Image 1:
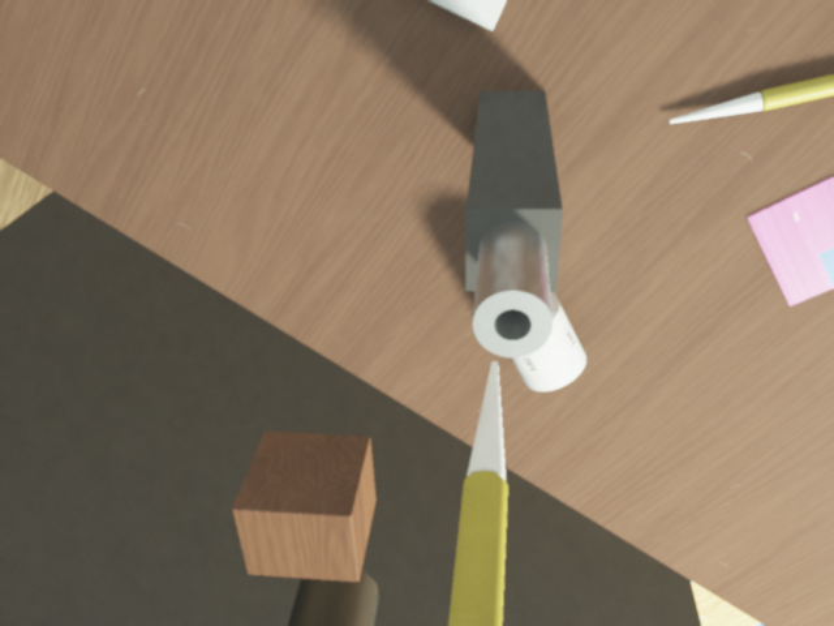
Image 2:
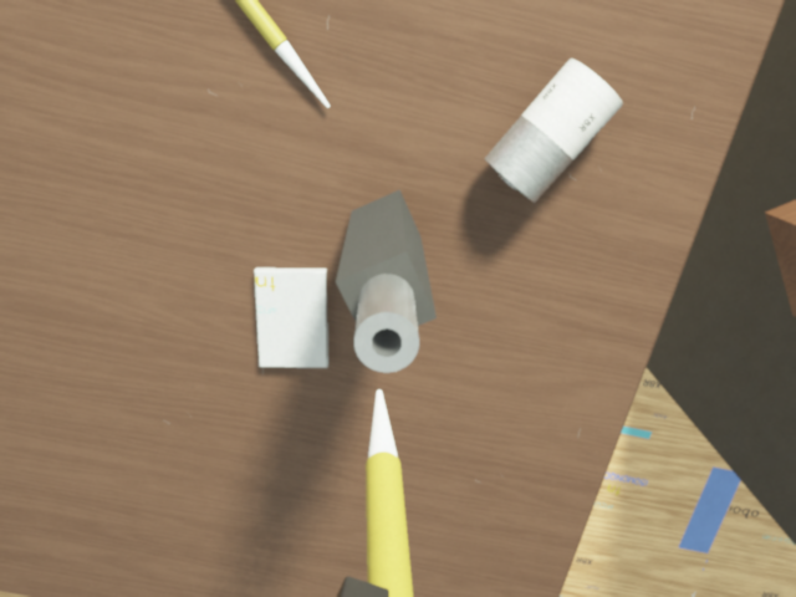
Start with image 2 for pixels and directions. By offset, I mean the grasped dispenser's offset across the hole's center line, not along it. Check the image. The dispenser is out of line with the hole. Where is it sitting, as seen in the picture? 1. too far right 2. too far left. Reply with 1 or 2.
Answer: 2
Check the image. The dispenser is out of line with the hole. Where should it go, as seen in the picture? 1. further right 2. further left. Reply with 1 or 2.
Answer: 1
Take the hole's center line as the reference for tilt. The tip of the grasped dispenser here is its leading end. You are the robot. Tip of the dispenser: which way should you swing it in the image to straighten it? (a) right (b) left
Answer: a
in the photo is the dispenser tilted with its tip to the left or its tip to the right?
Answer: left
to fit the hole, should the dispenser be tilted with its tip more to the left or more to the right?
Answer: right
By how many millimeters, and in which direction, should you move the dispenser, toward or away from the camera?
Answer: 5.6 mm toward the camera
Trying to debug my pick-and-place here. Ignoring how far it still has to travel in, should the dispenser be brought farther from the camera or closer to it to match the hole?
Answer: Closer
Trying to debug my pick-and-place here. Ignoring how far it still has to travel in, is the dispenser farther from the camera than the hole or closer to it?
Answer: Farther
